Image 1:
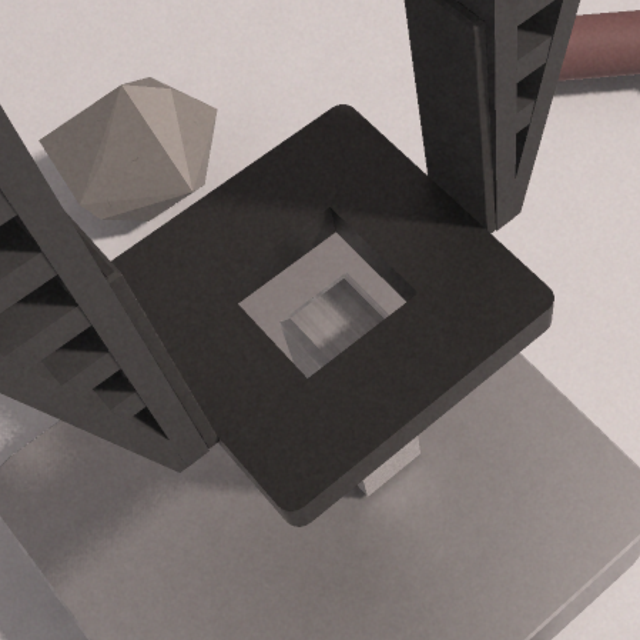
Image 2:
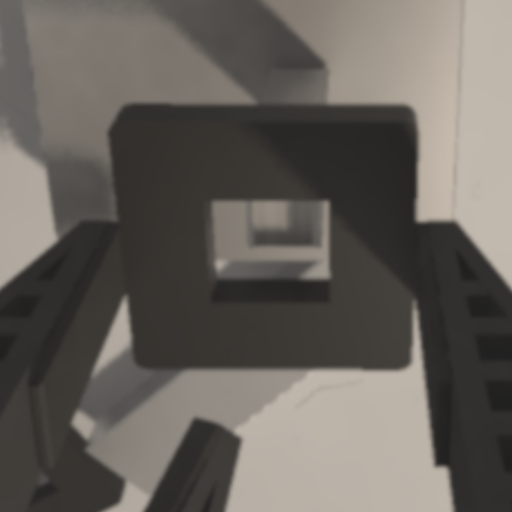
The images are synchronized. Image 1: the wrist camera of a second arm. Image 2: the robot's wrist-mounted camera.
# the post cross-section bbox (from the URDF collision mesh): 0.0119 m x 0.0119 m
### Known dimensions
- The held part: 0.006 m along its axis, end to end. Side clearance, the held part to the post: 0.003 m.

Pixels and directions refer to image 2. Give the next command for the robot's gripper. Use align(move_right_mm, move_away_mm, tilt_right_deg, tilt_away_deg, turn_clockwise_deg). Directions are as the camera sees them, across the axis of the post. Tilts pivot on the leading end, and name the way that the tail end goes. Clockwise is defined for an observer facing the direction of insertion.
align(1.5, 0.2, 0, 0, 0)

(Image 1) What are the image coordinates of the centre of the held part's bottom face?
[325, 312]

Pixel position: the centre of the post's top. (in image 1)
[339, 320]

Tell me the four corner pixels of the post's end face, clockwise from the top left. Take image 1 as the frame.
[290, 318], [344, 278], [387, 322], [333, 364]

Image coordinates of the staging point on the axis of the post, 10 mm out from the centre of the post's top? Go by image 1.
[329, 280]

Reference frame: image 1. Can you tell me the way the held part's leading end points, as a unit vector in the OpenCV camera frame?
[0.03, 0.42, 0.91]

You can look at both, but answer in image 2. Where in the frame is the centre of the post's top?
[283, 221]

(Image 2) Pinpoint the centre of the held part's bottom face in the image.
[272, 230]

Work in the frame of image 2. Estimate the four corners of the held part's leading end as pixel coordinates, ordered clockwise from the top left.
[116, 102], [417, 103], [410, 344], [143, 343]

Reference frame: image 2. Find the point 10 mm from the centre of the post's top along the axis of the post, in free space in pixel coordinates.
[277, 259]

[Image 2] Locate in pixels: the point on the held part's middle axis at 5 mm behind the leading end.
[268, 249]

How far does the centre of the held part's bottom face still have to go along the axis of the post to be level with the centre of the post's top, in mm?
3 mm

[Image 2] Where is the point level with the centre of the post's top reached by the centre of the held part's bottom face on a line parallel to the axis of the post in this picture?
[273, 218]

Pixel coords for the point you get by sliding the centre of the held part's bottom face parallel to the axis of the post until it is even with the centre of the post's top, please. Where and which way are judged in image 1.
[328, 324]
